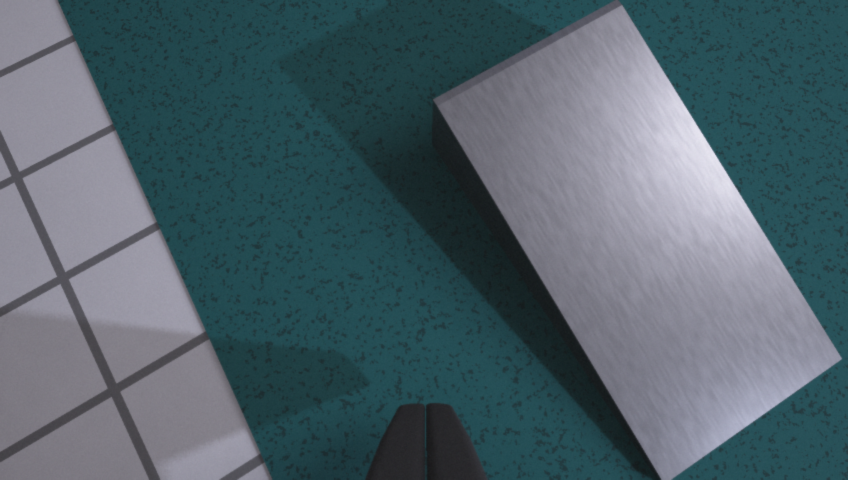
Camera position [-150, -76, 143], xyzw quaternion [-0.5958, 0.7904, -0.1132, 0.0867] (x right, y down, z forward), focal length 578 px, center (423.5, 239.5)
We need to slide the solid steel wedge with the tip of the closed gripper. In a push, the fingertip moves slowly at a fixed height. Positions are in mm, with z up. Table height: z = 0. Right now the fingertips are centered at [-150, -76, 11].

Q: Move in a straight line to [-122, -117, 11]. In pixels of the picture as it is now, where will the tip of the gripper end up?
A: [559, 245]

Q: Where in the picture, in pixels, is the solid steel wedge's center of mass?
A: [600, 194]

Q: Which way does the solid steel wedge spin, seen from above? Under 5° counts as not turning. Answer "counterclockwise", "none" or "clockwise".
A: none
